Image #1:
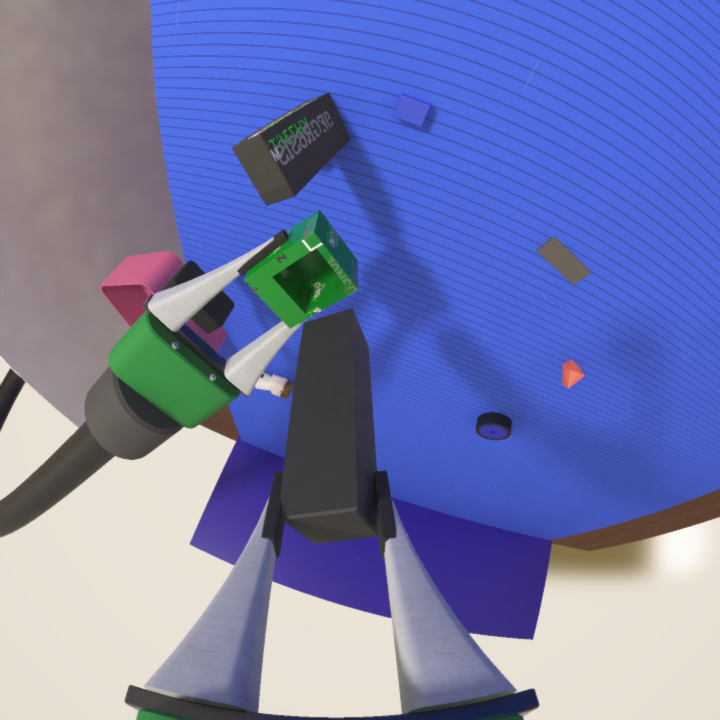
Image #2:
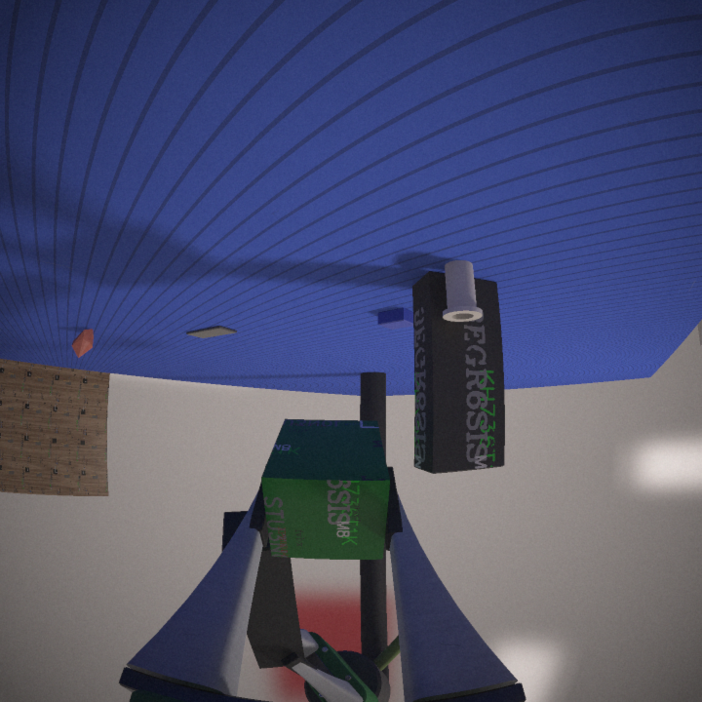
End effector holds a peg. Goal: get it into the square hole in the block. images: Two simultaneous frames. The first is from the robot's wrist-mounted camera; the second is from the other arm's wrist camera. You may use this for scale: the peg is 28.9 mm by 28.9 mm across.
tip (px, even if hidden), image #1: (336, 333)
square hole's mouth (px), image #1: (310, 282)
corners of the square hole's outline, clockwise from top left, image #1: (272, 277), (316, 248), (348, 289), (305, 313)
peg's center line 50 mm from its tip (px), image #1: (334, 399)
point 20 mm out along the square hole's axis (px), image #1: (306, 302)
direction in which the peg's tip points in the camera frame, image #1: [-0.03, -0.69, 0.73]
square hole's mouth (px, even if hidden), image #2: (324, 512)
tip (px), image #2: (253, 528)
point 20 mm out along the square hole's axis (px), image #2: (325, 544)
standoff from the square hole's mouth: 0.83 cm
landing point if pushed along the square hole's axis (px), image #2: (251, 514)
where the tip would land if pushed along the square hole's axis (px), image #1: (337, 325)

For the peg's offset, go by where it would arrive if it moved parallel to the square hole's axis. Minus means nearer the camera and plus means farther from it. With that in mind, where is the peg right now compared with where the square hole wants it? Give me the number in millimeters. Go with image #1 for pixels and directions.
+27.0 mm

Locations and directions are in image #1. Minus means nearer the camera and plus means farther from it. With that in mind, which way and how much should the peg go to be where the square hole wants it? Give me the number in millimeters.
-27.0 mm

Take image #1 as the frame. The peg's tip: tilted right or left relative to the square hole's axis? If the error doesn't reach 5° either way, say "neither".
neither

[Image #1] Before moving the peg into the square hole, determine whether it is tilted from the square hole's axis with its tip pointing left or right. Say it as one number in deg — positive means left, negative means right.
0

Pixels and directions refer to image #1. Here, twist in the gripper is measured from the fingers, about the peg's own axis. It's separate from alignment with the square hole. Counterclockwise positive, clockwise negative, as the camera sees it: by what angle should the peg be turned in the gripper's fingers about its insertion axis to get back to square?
-20°

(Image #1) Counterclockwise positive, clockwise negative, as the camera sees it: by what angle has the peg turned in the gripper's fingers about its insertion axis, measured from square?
20°

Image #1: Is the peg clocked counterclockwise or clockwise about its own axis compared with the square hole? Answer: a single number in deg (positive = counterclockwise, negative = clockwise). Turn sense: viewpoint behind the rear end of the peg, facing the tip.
-14

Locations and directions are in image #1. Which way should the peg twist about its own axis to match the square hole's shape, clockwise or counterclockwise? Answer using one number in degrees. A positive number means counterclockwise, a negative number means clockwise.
14

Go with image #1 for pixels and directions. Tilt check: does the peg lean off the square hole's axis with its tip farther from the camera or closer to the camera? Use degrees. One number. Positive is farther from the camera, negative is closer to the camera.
0
